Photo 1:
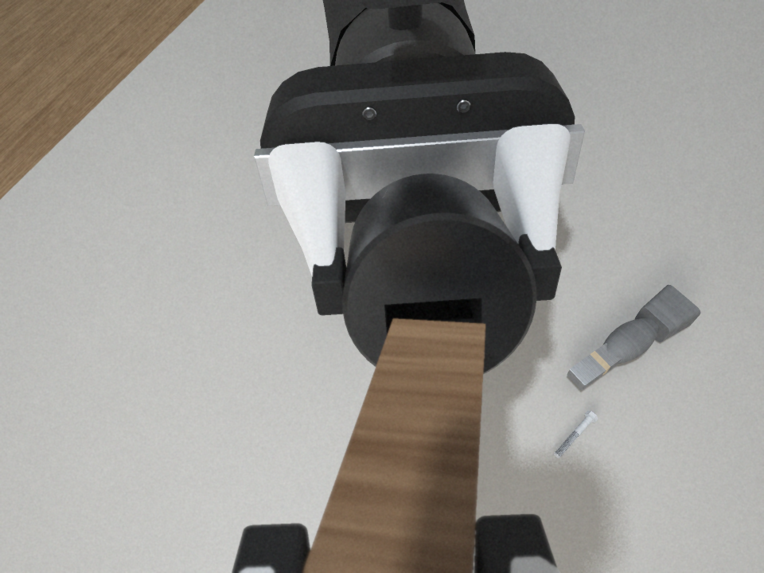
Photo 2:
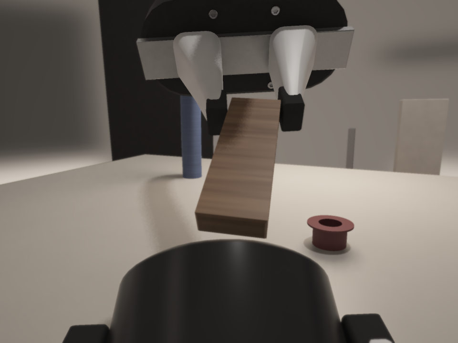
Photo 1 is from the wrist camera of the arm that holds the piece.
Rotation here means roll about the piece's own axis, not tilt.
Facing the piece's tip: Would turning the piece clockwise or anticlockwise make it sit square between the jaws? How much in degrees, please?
0°
